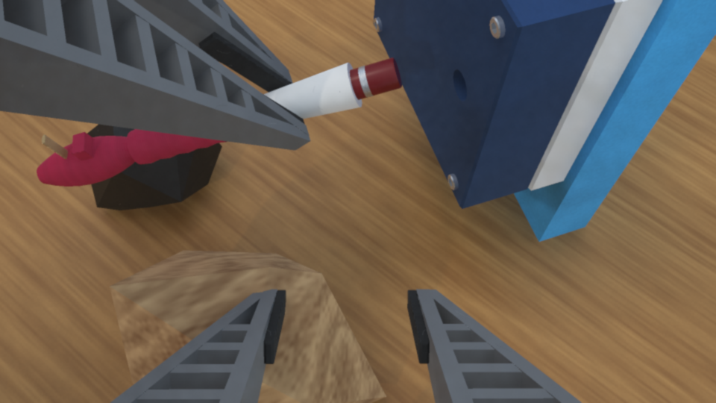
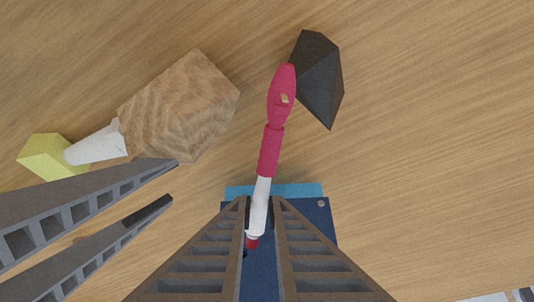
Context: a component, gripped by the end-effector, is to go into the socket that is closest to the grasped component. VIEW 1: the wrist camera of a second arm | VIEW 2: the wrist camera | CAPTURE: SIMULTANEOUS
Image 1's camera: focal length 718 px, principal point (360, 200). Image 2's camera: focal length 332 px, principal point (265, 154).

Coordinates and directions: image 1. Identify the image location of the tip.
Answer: (397, 72)
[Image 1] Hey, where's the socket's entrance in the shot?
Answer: (460, 85)
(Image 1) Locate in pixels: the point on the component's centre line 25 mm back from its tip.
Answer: (293, 102)
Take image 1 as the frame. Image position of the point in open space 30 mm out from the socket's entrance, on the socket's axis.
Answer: (332, 119)
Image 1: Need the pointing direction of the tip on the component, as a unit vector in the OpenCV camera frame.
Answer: [0.95, -0.24, -0.21]
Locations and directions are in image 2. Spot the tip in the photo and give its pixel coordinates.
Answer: (251, 244)
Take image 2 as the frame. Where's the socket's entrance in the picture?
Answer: (241, 252)
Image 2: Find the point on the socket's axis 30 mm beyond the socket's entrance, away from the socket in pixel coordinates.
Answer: (235, 223)
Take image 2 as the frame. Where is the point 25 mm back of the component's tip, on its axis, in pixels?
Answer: (259, 204)
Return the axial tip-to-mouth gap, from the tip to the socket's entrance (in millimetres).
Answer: 12.8
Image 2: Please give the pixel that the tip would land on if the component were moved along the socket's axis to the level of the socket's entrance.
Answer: (252, 255)
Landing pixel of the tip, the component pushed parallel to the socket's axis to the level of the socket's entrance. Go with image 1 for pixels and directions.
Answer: (450, 58)
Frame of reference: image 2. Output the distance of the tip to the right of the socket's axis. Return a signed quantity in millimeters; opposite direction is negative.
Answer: +5.7
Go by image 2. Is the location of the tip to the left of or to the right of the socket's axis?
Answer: right
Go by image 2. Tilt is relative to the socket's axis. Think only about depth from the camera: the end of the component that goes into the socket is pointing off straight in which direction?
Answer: Toward the camera
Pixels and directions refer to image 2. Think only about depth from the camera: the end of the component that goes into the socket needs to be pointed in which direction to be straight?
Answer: Away from the camera
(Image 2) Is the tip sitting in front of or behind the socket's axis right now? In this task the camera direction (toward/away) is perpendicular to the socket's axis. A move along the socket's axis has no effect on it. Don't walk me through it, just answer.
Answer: in front
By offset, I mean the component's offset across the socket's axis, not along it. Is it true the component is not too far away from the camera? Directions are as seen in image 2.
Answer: Yes
